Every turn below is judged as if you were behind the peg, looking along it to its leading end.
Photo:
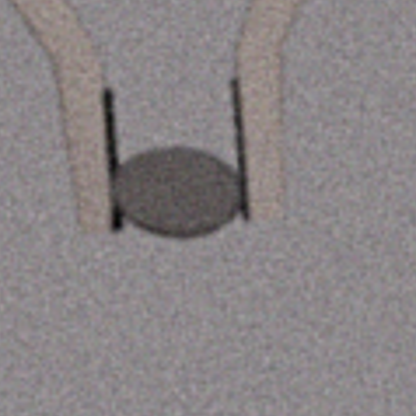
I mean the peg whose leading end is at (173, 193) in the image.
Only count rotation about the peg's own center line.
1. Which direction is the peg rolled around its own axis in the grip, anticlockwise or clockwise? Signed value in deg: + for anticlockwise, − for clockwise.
14
